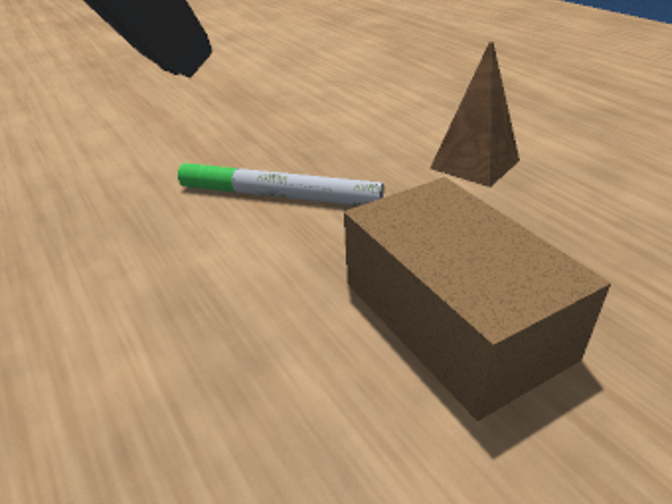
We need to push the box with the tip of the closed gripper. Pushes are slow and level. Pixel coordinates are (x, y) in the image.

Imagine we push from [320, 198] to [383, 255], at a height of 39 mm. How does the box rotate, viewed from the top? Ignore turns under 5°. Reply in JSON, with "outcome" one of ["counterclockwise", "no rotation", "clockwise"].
{"outcome": "counterclockwise"}
